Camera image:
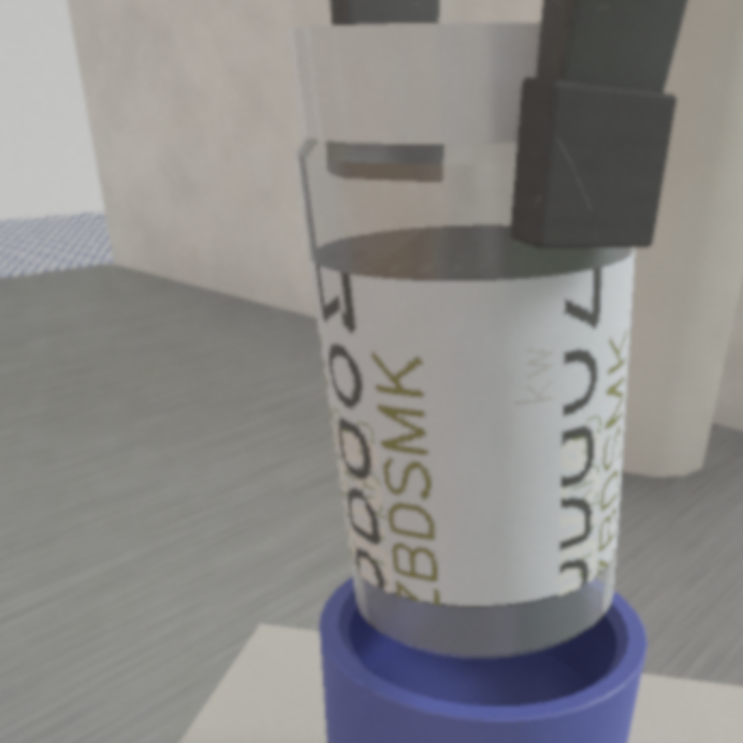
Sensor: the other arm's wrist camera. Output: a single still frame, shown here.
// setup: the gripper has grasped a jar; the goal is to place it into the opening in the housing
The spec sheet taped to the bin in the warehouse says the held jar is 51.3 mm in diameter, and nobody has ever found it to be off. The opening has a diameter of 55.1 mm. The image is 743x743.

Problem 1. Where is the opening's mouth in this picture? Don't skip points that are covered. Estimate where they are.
[485, 620]
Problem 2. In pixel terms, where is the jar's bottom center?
[485, 595]
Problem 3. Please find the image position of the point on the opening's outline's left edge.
[350, 611]
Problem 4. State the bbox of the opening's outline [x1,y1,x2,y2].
[350, 559, 618, 699]
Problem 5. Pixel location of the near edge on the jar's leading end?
[481, 658]
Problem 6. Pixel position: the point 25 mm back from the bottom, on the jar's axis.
[481, 475]
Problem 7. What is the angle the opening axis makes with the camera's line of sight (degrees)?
59°
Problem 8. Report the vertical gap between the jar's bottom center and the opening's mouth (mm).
5.1 mm
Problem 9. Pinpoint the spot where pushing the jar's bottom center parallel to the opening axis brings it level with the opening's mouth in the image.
[484, 616]
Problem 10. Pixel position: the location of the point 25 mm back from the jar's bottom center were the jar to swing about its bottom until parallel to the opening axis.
[493, 476]
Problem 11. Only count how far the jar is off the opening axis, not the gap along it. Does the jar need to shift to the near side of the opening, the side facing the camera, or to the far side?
near
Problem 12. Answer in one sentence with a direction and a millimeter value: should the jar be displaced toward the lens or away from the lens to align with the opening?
It should be displaced 1.6 mm toward the lens.
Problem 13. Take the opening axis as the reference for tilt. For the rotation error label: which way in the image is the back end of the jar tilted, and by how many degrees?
Left, 5°
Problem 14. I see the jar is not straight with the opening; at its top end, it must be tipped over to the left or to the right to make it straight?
It must be tipped to the right.
